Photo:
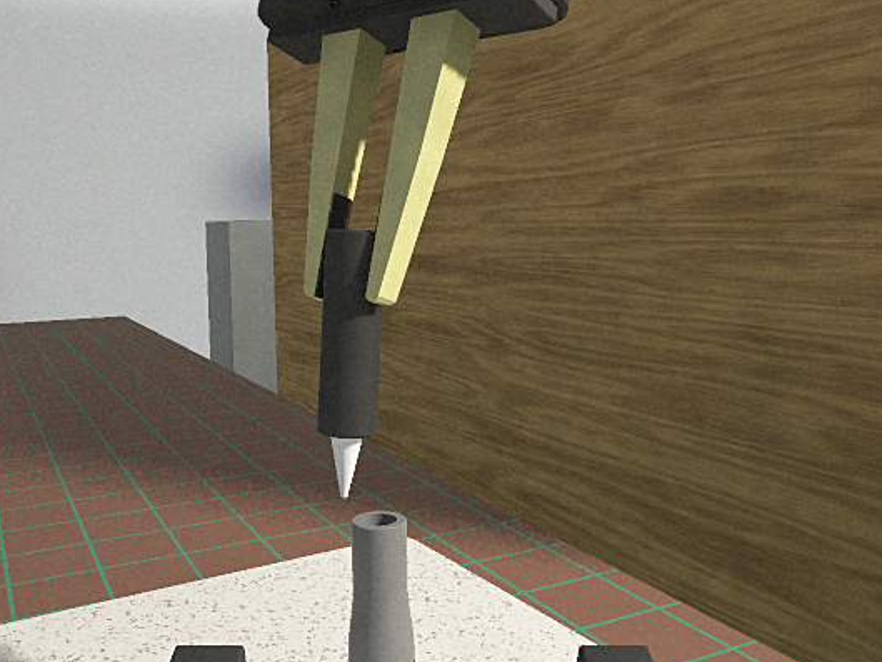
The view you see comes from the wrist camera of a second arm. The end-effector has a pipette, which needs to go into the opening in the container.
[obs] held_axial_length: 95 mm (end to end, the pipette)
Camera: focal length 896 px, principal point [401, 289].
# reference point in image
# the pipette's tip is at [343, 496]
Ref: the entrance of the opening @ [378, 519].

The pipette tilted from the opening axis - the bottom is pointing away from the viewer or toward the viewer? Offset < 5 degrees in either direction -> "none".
none
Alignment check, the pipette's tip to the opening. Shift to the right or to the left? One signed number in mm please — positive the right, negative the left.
12.1
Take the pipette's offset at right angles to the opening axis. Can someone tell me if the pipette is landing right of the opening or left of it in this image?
It's landing left of it.
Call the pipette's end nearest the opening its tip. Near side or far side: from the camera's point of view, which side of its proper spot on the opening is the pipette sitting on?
Far side
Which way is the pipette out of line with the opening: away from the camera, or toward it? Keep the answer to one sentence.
It is out of line away from the camera.
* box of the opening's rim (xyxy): [360, 513, 396, 525]
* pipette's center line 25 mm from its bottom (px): [347, 427]
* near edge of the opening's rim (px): [379, 525]
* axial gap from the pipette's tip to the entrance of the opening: 5.2 mm
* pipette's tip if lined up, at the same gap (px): [378, 504]
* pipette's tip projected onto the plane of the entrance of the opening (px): [344, 510]
